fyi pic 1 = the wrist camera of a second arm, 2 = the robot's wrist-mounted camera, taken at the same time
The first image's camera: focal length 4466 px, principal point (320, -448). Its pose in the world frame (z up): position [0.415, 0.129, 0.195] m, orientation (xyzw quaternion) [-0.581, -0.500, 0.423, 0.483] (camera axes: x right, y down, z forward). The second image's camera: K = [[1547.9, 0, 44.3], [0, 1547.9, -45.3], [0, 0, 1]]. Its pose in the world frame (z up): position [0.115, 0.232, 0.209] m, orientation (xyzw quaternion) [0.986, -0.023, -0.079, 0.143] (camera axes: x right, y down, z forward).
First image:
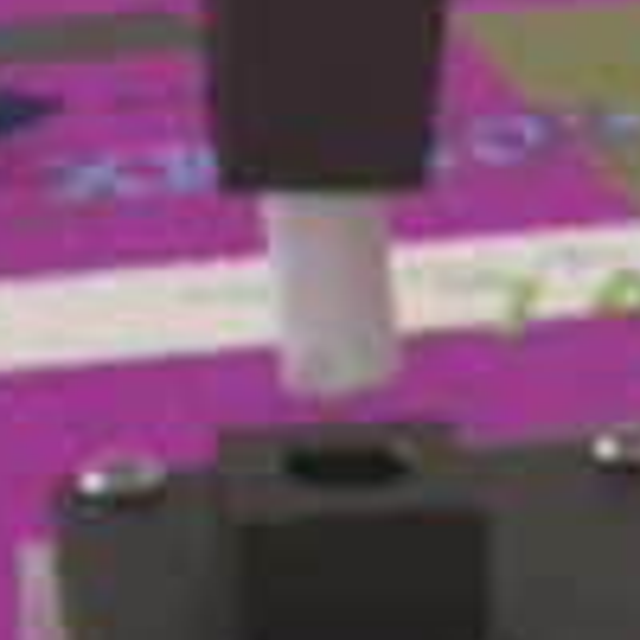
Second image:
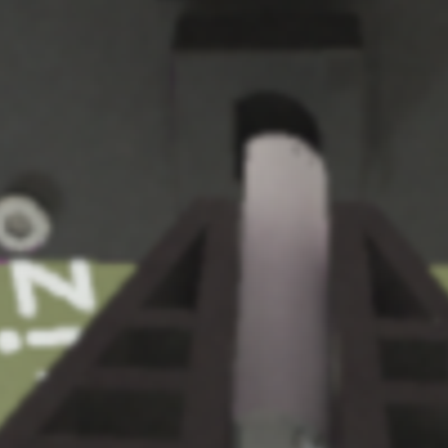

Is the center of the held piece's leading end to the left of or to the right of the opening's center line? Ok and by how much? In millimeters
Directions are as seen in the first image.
Left, 0.1 mm
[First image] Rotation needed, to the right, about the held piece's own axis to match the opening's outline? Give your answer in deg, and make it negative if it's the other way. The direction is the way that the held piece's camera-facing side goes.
2
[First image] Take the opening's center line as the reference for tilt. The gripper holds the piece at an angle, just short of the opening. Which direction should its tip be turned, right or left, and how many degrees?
Left, 6 degrees
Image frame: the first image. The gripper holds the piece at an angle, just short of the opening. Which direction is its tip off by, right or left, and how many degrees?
Right, 6 degrees
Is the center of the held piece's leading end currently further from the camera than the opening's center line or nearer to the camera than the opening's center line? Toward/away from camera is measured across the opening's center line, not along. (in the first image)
Nearer
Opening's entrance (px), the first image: (346, 463)
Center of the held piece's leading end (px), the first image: (344, 377)
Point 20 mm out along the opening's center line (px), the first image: (344, 197)
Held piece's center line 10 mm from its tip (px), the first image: (328, 245)
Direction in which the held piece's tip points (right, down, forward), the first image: [0.12, 0.98, 0.18]
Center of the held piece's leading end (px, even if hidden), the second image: (276, 174)
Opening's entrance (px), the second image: (268, 141)
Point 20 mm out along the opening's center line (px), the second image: (264, 239)
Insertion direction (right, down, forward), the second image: [0.15, -0.29, 0.95]
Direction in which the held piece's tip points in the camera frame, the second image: [0.15, -0.39, 0.91]
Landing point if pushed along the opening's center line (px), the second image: (276, 144)
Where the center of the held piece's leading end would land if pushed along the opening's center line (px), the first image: (345, 467)
